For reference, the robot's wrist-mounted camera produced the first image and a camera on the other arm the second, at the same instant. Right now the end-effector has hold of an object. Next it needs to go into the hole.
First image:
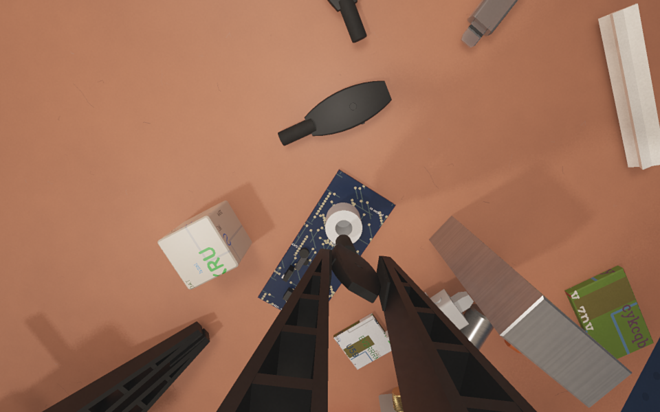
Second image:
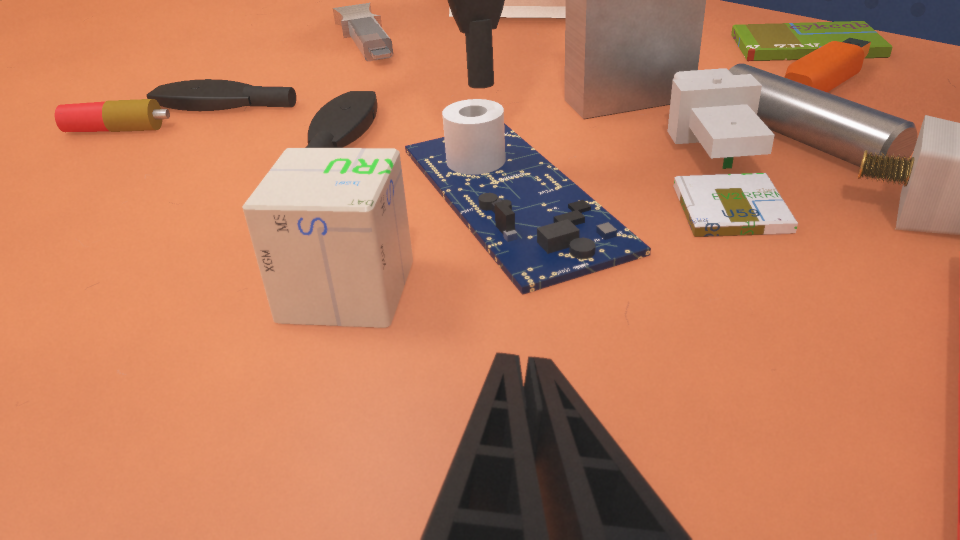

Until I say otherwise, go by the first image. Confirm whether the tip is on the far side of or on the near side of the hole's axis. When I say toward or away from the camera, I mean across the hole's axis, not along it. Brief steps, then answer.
The first image: tip at [343, 241], hole at [343, 228]
The second image: tip at [481, 85], hole at [473, 111]
Let g be the gap along the axis, d the offset away from the first image's camera, and s the offset to the right in the first image
s ≈ -0.8 mm
In the first image it looks 6.3 mm out along the axis: 0.3 g + 0.95 d + 0.01 s = 6.3
In the second image it looks 7.1 mm out along the axis: 0.92 g - 0.21 d + 0.33 s = 7.1
Solving: g = 8.9 mm, d = 3.8 mm
So: far side
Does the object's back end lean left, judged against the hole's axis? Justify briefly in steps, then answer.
Tip at [343, 241]
50 mm back along its center line: [359, 283]
If it were straight, that would be at [346, 291]
The difference has a component of 13.3 px right
At about 2.96 px/mm, that's 13.3 / 2.96 = 4.5 mm
Its back end leans asin(4.5 / 50) = 5° that way, so its tip points left
So: no
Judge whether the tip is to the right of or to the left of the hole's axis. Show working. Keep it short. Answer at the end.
Tip at [343, 241], hole at [343, 228]
Gap along the axis ≈ 8.8 mm
Pushed straight in, it lands at [342, 235]
Its miss has a component of 1.6 px left
Scale that way ≈ 2.04 px/mm
Offset = 1.6 / 2.04 = 0.8 mm
So: left
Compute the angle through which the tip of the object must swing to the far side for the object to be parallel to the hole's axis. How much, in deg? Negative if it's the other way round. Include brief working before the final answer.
Tip at [343, 241]
50 mm back along its center line: [359, 283]
If it were straight, that would be at [346, 291]
The difference has a component of 7.0 px to the near side
At about 2.7 px/mm, that's 7.0 / 2.7 = 2.6 mm
Its back end leans asin(2.6 / 50) = 3° that way, so its tip points to the far side
So: -3
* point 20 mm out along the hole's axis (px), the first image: [344, 242]
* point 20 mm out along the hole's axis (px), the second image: [468, 43]
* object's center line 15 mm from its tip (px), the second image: [478, 31]
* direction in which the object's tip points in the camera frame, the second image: [0.06, 0.87, 0.49]
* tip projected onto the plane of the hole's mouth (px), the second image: [482, 114]
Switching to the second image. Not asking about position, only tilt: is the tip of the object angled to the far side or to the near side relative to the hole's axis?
near side
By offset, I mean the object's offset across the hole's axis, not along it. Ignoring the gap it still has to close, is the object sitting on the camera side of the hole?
Yes
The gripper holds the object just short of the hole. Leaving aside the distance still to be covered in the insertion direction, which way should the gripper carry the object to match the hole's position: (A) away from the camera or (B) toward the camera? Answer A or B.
A
